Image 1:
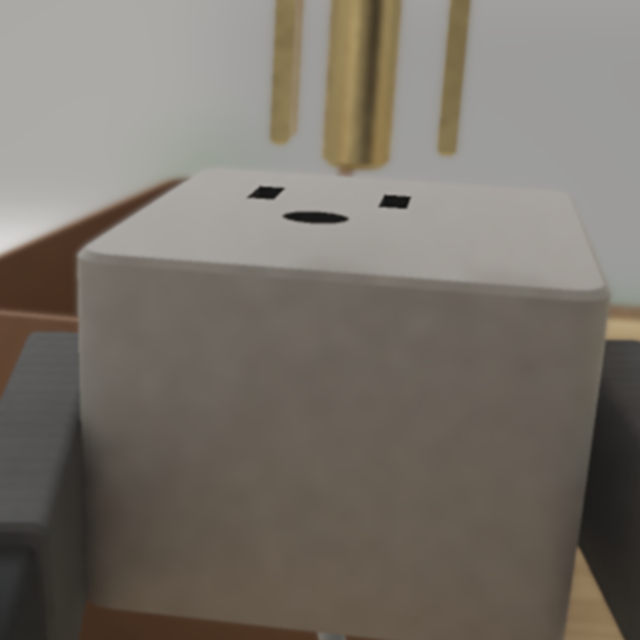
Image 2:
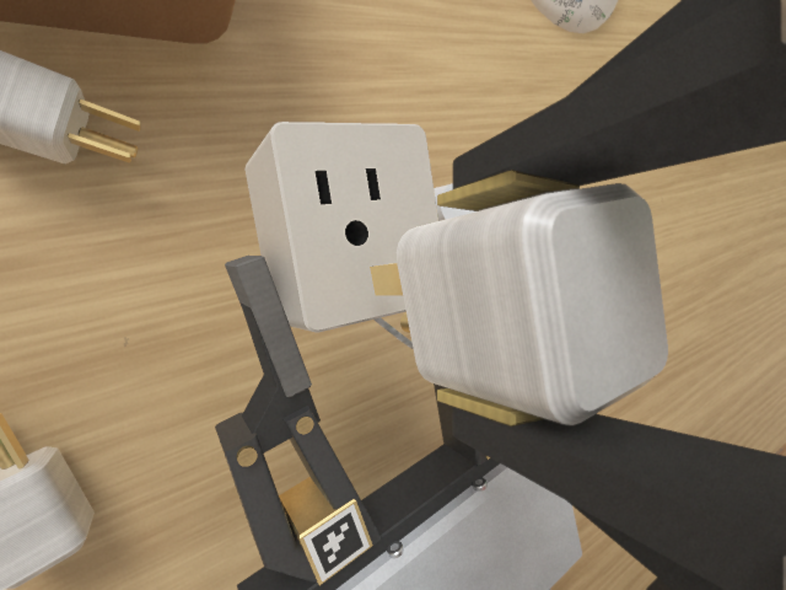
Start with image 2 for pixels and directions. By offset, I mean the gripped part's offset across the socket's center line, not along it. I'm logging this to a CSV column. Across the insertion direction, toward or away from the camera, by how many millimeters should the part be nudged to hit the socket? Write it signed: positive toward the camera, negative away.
4.4
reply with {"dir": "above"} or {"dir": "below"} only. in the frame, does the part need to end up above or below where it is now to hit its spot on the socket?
{"dir": "above"}
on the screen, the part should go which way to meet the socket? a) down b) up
b
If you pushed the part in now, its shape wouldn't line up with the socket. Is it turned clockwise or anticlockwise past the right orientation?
It's turned anticlockwise past it.
